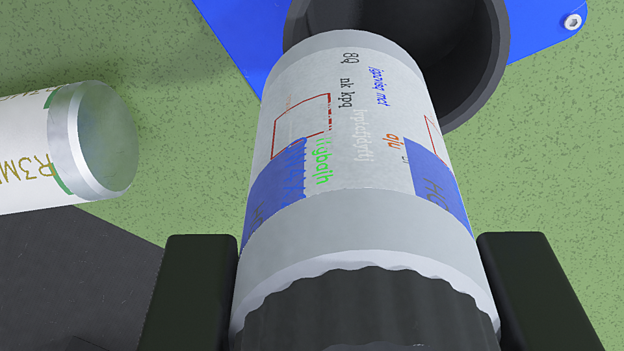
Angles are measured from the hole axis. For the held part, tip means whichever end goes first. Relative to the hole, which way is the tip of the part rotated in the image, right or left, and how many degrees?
Left, 6 degrees
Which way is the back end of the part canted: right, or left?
It's canted right.
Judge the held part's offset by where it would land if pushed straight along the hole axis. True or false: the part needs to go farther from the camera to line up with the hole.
False
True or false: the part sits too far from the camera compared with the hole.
True
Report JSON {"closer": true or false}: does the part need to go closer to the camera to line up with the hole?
{"closer": true}
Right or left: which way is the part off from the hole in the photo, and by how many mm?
Left, 11.6 mm
